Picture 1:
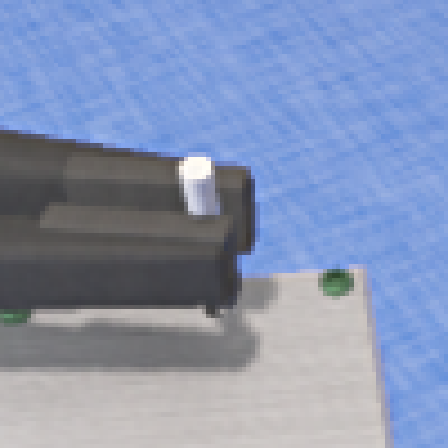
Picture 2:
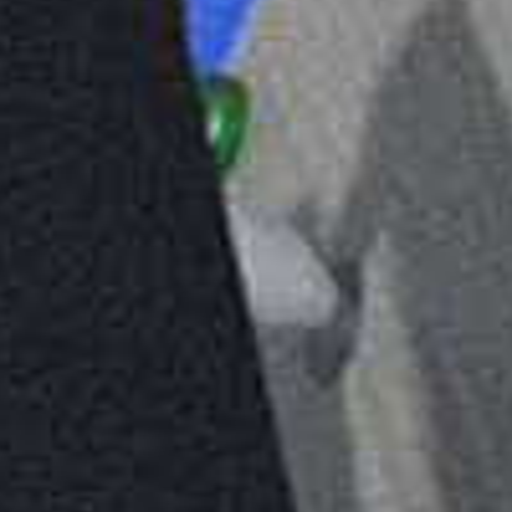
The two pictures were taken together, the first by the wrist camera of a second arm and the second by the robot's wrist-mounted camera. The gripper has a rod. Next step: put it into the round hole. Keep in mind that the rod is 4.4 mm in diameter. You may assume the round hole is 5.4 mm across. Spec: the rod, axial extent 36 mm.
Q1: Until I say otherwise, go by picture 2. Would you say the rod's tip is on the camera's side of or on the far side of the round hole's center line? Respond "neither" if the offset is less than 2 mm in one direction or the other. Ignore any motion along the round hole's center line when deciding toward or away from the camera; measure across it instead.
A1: neither
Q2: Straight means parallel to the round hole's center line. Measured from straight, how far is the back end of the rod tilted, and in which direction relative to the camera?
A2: 9.1°, toward the camera
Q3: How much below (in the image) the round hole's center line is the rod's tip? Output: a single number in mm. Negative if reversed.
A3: -0.6
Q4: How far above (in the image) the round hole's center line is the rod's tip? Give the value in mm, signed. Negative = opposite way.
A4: 0.6
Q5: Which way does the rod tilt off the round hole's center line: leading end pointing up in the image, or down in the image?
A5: down
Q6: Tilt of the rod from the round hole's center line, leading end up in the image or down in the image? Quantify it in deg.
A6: down, 10.3 deg
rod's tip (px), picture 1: [225, 306]
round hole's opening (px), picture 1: [219, 307]
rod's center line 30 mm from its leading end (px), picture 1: [200, 192]
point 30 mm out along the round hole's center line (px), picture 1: [201, 159]
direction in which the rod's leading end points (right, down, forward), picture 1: [0.07, 0.53, 0.85]
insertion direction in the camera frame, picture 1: [0.05, 0.71, 0.70]
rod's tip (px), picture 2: [321, 303]
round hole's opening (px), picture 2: [333, 322]
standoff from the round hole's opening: 0.4 mm
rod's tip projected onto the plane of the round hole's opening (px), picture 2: [330, 305]
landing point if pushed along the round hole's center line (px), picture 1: [225, 308]
